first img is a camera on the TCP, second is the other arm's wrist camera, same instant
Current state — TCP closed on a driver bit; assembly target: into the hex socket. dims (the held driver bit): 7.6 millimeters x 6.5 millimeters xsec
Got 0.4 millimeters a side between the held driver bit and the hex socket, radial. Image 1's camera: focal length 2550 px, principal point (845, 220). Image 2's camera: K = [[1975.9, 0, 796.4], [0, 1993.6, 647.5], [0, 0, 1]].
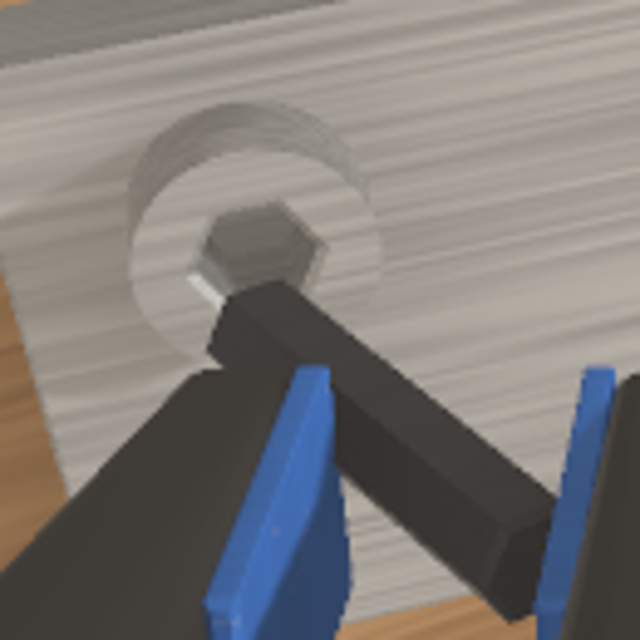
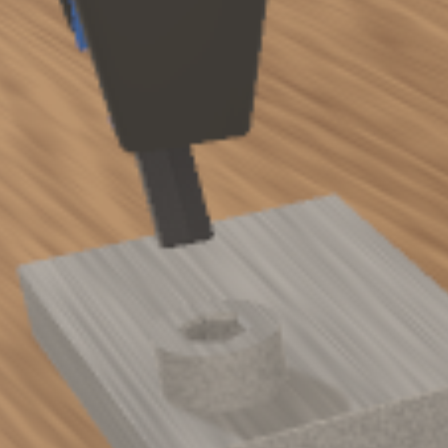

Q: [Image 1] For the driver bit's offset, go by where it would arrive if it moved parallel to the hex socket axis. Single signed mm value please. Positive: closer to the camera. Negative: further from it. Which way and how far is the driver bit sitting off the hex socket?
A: 1.7
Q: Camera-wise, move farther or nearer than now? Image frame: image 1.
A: Farther
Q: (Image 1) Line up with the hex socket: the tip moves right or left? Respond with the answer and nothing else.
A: Right
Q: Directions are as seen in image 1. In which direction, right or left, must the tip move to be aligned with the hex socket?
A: Right
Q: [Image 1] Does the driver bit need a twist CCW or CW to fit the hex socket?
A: It needs a 5° twist CCW.
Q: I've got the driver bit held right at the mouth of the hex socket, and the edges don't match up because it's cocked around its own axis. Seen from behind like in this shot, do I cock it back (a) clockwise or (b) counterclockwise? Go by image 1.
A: b
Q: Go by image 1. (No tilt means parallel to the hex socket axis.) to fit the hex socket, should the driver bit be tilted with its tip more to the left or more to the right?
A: right
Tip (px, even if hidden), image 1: (256, 329)
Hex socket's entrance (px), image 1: (257, 262)
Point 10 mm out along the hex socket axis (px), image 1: (270, 331)
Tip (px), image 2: (187, 244)
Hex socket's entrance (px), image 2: (214, 327)
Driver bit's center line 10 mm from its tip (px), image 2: (166, 165)
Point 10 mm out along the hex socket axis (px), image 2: (201, 256)
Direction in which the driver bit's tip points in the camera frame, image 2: [0.18, 0.94, 0.27]
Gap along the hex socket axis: 12.4 mm
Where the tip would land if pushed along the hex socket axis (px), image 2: (204, 332)
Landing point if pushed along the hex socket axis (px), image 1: (241, 243)
